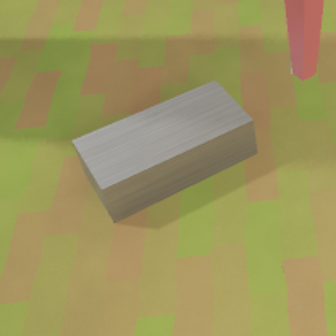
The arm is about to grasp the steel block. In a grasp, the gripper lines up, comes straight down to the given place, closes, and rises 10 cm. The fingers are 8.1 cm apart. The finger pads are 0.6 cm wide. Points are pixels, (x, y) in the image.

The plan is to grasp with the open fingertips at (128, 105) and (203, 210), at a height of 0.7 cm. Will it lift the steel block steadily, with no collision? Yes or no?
Yes
